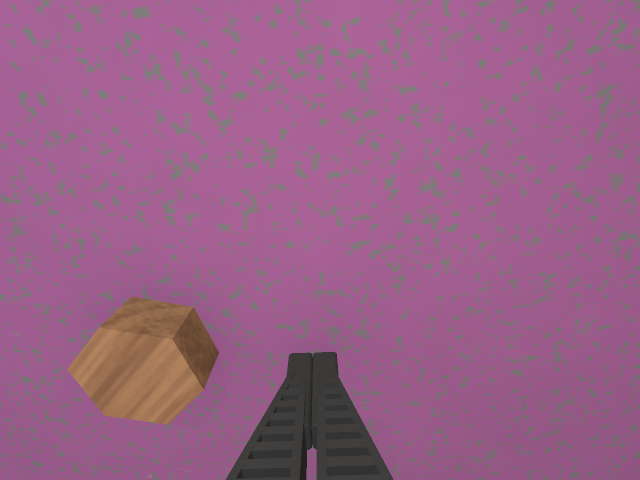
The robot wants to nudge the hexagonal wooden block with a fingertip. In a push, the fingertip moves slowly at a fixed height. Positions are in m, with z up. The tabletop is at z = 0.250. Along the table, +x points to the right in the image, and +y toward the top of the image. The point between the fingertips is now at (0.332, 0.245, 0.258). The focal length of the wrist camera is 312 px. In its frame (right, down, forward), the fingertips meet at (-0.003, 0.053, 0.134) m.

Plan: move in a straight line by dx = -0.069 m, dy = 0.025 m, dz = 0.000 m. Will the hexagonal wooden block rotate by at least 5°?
Yes
